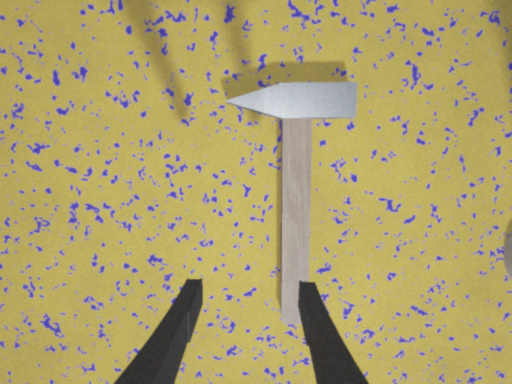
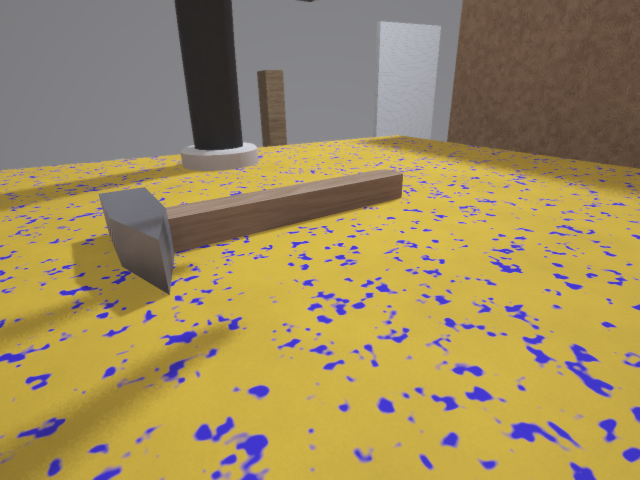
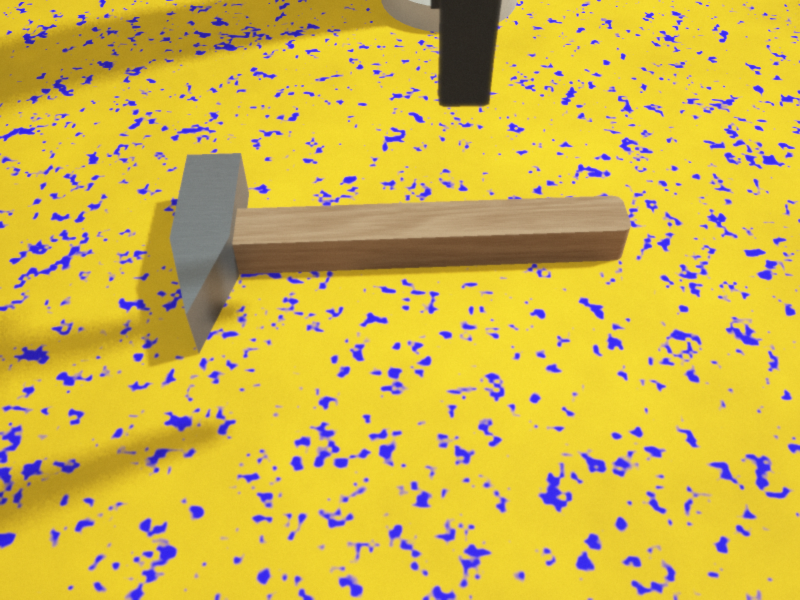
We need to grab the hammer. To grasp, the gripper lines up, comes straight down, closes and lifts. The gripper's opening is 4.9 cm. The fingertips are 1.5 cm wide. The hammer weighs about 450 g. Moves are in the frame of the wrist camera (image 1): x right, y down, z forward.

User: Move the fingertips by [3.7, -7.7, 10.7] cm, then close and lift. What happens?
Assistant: It's held firmly, and lifts cleanly.
